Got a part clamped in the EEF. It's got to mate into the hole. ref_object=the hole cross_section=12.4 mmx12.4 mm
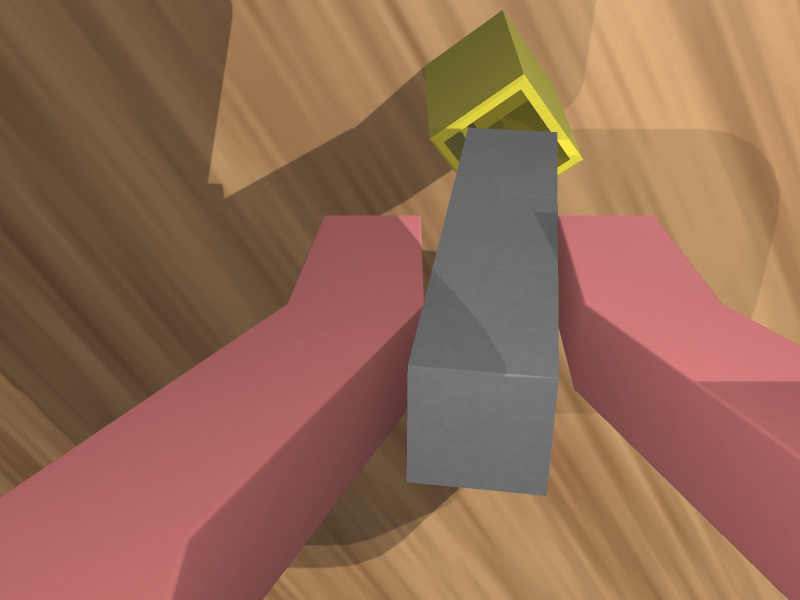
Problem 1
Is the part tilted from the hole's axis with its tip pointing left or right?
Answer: right
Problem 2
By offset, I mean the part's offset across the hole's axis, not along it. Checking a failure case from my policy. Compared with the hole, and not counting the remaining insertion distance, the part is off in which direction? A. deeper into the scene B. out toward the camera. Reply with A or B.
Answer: B
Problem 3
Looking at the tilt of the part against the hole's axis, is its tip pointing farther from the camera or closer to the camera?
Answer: farther
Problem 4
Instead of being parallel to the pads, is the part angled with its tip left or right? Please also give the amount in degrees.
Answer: 8° right
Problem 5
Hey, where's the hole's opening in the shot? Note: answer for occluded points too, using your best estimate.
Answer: (507, 150)
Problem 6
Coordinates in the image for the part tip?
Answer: (509, 171)
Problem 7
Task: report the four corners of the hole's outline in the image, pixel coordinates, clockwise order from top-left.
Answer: (443, 142), (521, 89), (570, 159), (494, 207)
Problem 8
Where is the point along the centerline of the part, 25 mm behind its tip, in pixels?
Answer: (499, 257)
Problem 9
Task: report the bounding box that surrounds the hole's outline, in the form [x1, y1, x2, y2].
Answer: [443, 89, 570, 207]
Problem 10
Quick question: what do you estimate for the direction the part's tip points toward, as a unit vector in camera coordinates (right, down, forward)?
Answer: [0.14, -0.48, 0.87]
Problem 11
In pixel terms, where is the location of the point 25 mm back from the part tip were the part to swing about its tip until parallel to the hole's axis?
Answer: (533, 272)
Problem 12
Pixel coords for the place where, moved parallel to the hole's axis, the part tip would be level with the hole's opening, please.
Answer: (503, 146)
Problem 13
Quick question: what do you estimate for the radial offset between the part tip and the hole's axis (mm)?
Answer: 1
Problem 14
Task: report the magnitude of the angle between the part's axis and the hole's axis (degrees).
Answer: 9
